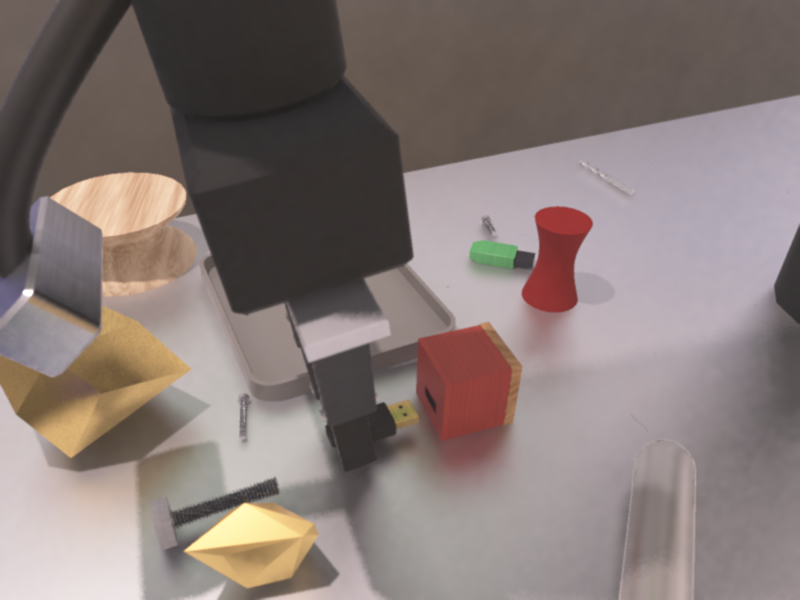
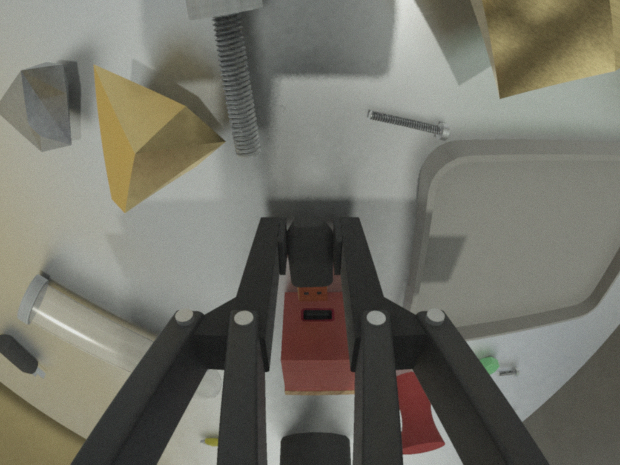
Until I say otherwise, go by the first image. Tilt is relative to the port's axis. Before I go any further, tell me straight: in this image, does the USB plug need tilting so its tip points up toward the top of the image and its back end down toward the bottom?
No
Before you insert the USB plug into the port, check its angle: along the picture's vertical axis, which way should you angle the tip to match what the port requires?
Down
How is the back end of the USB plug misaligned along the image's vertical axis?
Tilted down
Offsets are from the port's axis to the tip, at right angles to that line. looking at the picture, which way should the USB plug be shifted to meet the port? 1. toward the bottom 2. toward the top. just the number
2
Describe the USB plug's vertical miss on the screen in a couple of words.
Too far down
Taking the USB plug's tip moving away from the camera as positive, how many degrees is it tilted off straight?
2°
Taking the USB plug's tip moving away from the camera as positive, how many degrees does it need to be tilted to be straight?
-2°
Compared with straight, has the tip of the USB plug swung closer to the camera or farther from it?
farther
